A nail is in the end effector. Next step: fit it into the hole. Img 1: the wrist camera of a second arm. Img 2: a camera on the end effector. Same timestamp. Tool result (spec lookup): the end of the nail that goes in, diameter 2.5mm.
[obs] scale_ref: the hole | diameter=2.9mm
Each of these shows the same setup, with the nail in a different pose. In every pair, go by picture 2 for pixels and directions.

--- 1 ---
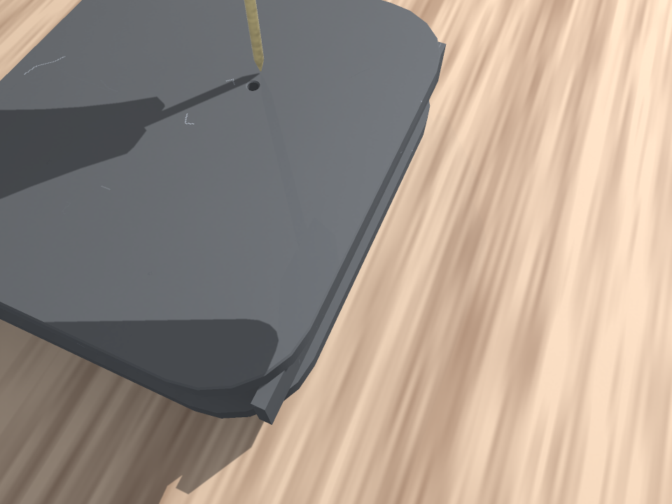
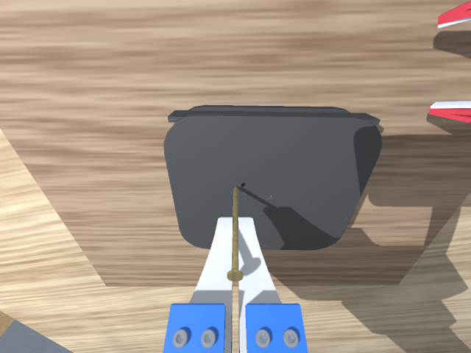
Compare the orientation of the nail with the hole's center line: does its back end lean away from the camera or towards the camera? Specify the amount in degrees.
0 degrees
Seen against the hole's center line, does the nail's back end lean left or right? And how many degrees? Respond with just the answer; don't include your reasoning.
0 degrees
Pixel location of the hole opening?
[243, 185]

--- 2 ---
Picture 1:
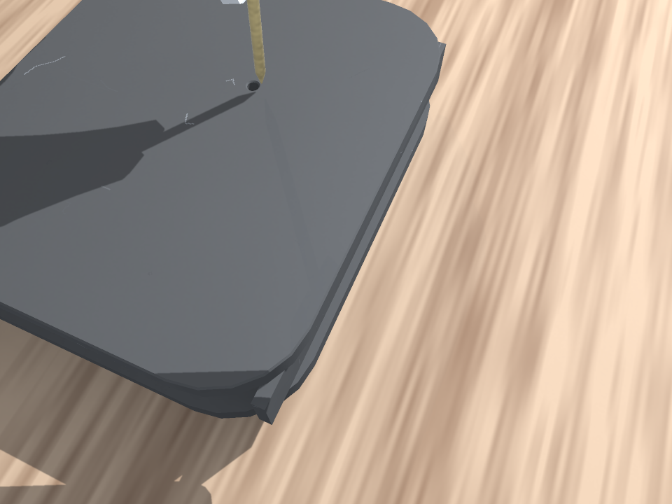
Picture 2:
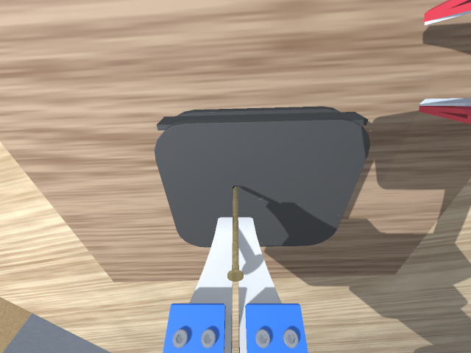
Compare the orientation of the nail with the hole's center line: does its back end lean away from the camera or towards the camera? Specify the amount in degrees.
Towards, 3 degrees
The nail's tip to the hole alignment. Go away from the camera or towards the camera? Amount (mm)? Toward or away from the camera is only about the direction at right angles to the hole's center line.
Away, 2.7 mm
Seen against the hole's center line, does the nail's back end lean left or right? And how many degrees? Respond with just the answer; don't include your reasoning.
0 degrees
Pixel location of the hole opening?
[235, 187]

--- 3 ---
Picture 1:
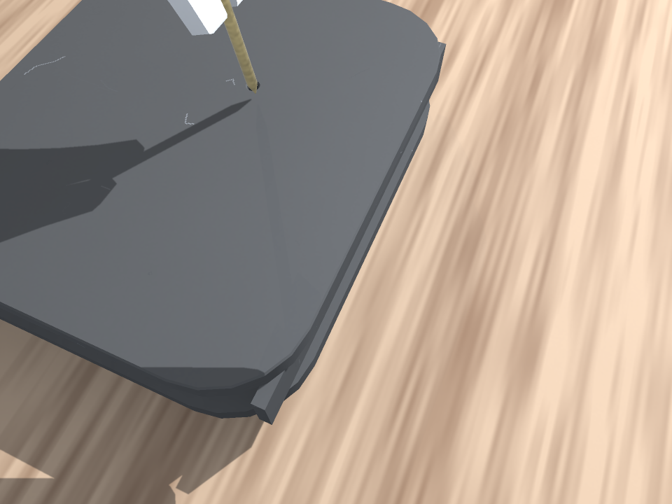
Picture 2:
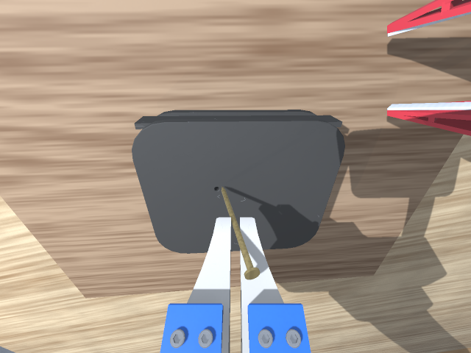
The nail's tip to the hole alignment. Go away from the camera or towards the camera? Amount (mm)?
Away, 2.7 mm
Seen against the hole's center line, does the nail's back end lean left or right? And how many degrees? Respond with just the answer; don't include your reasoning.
Right, 10 degrees
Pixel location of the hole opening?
[217, 189]

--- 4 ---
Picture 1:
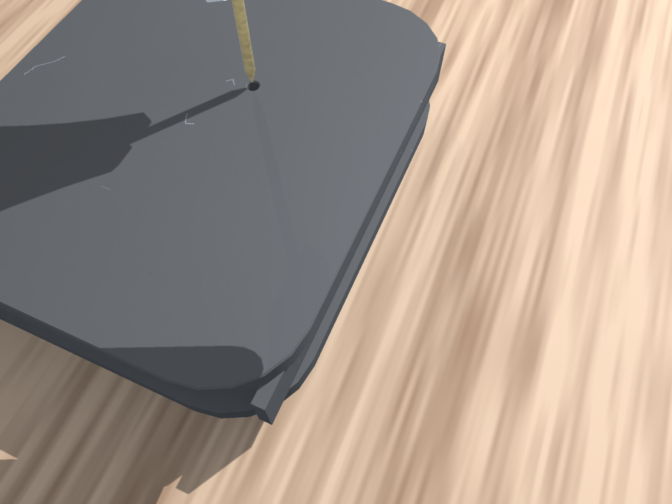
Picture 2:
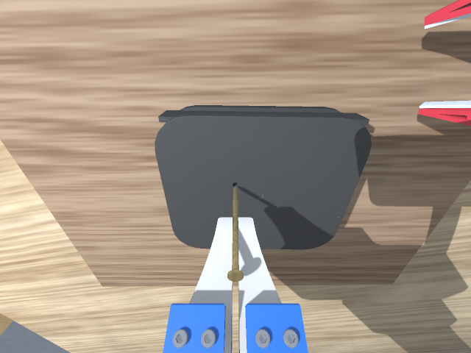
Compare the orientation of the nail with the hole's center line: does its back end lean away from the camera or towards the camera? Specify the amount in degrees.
0 degrees
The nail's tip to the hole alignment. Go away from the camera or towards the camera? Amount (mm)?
0.0 mm
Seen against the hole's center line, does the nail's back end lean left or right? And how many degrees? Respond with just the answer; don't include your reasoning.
0 degrees
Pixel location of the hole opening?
[235, 185]
